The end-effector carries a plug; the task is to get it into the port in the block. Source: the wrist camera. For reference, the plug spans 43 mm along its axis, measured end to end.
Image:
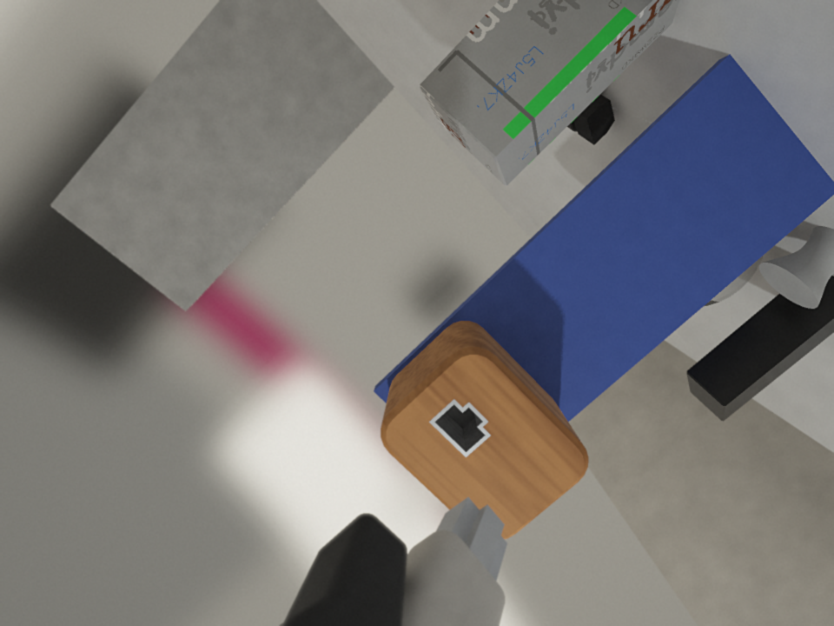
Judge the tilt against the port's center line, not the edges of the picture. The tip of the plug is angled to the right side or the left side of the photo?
It is angled to the right side.
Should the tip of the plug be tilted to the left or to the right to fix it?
The tip should be tilted to the left.
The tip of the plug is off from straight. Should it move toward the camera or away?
toward
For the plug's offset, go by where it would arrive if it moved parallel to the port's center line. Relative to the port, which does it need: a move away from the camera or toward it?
toward
